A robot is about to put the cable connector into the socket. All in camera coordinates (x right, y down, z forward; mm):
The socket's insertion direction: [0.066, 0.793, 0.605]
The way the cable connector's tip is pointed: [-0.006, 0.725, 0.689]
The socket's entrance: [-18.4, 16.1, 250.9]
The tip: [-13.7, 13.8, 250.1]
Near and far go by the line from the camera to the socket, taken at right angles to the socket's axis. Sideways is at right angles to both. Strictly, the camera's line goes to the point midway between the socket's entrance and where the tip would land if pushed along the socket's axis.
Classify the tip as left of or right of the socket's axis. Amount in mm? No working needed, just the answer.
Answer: right, 5 mm
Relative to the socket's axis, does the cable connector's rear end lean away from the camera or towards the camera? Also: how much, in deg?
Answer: towards, 7 deg
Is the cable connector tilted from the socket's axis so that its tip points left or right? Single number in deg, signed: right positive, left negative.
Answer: -3
